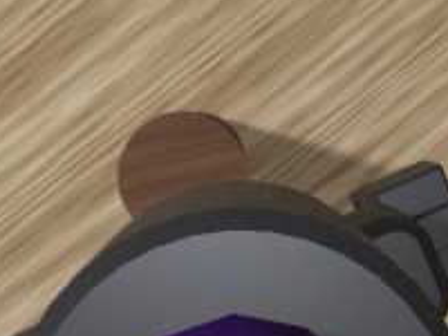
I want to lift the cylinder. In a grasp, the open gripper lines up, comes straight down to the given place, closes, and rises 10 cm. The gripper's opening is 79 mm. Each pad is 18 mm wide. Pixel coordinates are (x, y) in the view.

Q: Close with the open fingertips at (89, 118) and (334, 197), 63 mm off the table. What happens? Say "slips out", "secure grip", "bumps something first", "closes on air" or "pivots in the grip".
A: secure grip
